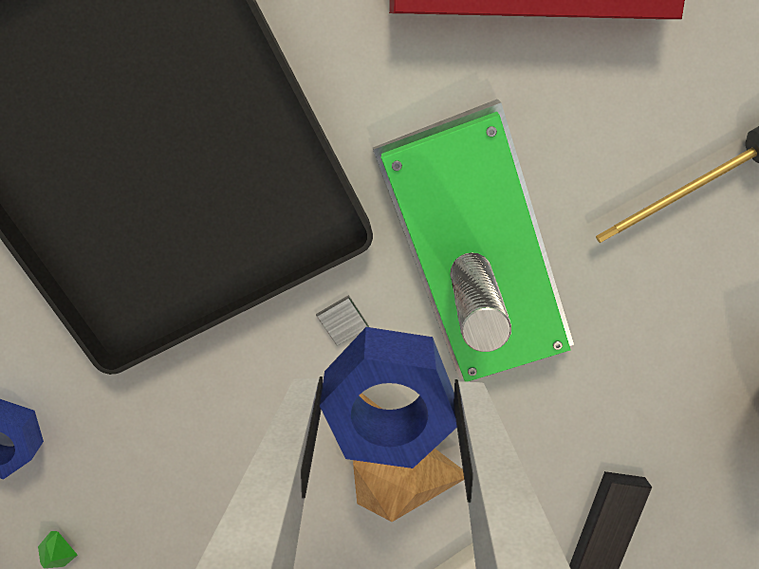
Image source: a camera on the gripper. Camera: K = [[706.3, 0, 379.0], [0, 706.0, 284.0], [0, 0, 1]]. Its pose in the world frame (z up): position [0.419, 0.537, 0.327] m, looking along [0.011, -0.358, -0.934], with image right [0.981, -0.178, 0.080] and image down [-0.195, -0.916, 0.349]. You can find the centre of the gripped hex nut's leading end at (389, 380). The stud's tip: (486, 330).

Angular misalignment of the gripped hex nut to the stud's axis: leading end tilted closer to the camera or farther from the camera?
Closer
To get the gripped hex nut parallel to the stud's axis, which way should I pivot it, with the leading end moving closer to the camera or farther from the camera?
Farther
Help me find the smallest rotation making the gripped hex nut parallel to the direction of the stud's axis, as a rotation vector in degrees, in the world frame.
[-3, 0, 0]
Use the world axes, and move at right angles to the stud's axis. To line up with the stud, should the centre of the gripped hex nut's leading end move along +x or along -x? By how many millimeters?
32.8 mm +x
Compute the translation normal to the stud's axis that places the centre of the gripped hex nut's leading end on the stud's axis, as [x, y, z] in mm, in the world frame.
[32.8, -26.9, 3.0]
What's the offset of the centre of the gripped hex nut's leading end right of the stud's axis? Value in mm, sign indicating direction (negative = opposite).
-33.6
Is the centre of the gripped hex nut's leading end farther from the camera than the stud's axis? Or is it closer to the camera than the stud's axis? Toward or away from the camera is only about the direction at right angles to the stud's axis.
Closer
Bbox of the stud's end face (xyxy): [463, 309, 509, 351]
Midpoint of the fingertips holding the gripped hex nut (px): (388, 389)
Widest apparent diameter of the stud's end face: 47 px
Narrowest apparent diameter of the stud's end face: 41 px
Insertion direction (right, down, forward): [0.02, -0.39, 0.92]
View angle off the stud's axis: 27°
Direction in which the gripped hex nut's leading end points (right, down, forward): [0.01, -0.43, 0.90]
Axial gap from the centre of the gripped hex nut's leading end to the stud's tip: 73.4 mm
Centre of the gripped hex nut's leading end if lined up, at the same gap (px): (515, 442)
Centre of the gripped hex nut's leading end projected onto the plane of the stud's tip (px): (391, 281)
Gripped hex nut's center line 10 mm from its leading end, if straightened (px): (388, 399)
